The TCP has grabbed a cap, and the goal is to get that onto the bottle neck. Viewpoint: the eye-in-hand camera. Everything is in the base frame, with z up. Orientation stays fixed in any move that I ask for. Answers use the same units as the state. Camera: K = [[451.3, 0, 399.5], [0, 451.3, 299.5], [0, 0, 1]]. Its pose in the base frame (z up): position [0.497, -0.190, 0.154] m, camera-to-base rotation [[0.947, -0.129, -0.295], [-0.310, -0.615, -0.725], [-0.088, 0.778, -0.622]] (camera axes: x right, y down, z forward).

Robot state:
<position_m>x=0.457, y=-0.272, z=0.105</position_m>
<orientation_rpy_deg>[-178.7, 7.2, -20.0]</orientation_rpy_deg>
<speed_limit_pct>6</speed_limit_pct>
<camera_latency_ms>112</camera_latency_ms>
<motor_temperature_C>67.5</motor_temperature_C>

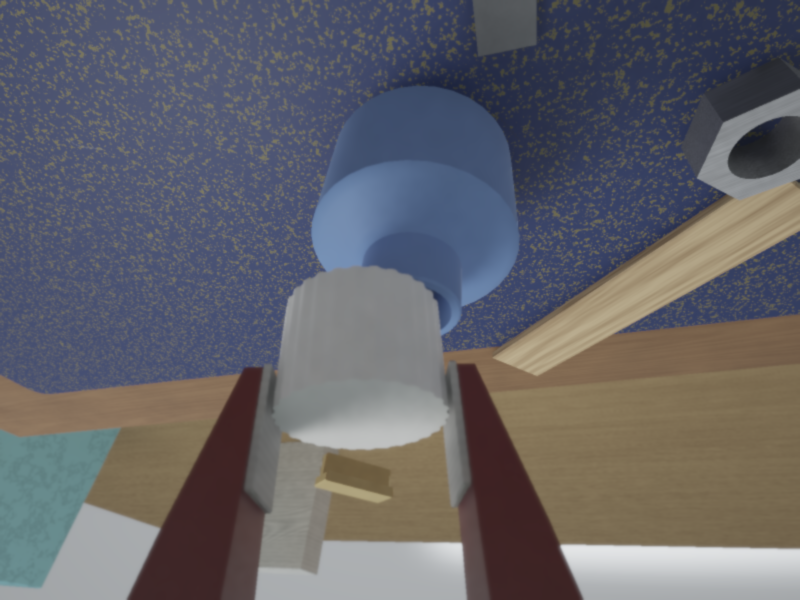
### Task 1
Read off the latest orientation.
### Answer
[-178.7, 7.2, -20.0]
